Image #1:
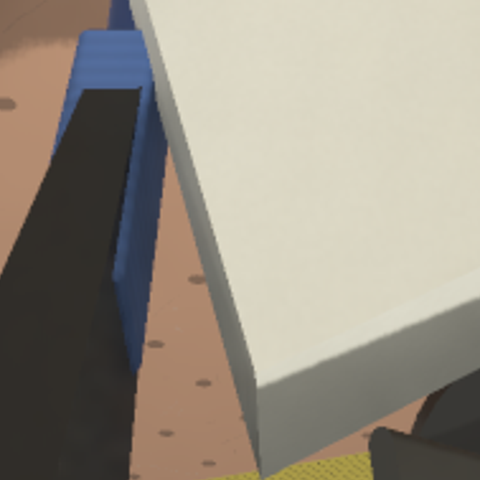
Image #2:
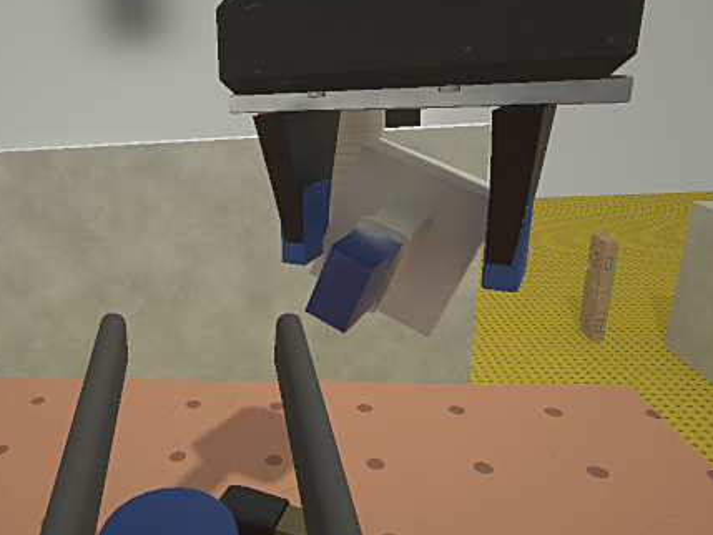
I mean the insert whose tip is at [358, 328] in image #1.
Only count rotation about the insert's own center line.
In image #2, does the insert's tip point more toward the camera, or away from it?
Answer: toward
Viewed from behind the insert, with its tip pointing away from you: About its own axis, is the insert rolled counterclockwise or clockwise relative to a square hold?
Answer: counterclockwise
